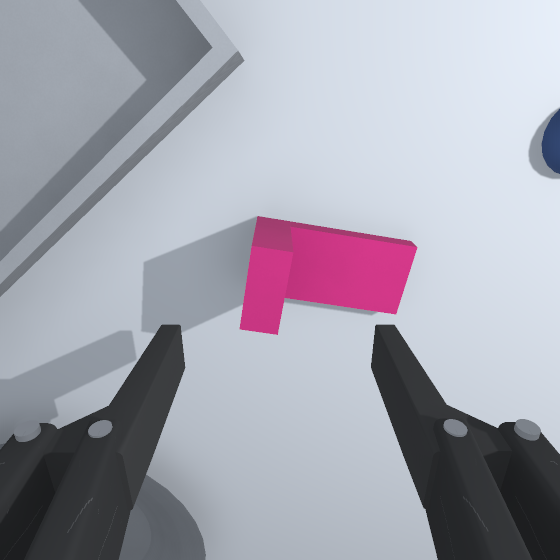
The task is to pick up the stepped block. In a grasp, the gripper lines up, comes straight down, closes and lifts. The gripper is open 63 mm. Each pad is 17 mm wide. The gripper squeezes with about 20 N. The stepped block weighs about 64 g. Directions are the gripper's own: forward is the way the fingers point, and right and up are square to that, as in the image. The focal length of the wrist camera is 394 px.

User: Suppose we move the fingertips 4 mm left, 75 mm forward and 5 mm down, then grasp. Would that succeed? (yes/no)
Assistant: yes
